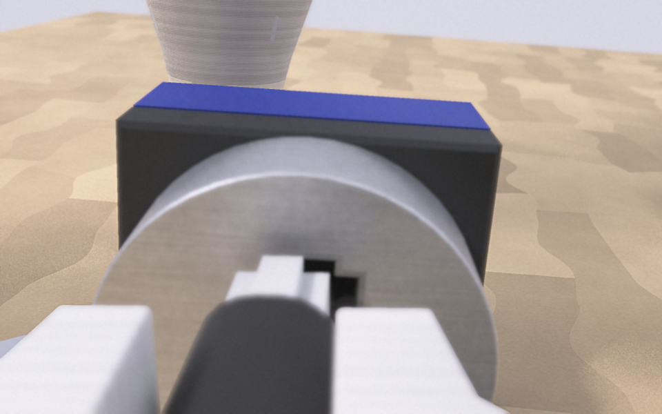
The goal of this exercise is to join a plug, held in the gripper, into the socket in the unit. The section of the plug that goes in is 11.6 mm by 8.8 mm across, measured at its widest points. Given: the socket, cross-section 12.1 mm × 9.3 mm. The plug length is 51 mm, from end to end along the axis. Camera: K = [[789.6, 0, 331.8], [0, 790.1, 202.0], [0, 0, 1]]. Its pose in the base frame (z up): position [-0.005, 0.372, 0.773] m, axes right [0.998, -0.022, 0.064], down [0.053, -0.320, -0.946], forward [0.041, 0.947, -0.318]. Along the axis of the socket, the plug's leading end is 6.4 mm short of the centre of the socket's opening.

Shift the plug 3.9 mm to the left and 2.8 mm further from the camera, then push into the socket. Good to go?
Not yet. That move goes the wrong way. Turn the plug 4° clockwise, as seen from its tail end. Shift the plug 3.9 mm to the right and 2.8 mm further from the camera. Then guide it straight in.

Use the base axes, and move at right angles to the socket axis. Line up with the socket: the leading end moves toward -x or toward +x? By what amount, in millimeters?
+x, 3.7 mm

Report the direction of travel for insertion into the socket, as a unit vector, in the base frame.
[0.04, 1.00, 0.00]

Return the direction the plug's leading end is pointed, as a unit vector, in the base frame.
[0.06, 1.00, -0.02]

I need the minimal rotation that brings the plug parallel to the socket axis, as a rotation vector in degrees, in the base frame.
[1, 0, 1]

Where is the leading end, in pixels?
[283, 296]

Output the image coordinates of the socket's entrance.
[313, 297]

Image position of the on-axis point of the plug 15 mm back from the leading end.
[270, 352]

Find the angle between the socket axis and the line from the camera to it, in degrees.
26°

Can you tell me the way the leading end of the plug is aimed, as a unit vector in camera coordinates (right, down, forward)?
[0.04, -0.30, 0.95]

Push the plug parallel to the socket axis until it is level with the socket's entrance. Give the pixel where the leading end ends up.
[287, 275]
